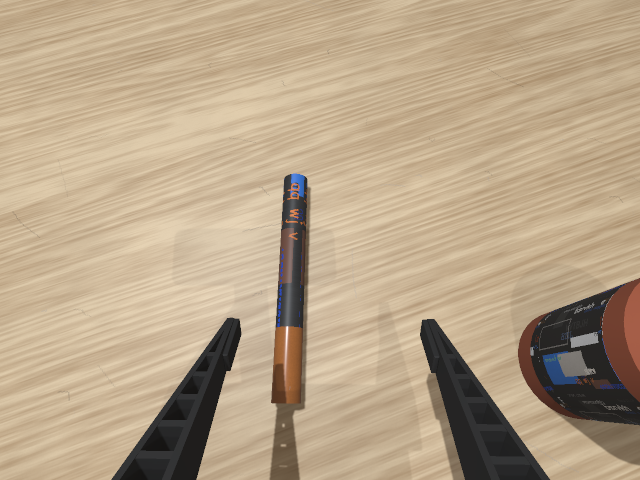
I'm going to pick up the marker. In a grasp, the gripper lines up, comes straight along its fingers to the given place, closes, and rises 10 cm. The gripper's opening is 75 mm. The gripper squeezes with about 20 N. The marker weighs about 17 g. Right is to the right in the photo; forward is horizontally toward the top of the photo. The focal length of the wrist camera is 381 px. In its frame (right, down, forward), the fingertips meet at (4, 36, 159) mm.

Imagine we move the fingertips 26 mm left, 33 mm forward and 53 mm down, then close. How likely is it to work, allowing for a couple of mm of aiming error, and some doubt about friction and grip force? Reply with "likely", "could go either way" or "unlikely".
unlikely

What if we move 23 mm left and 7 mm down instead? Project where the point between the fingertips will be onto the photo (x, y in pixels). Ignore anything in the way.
(278, 328)
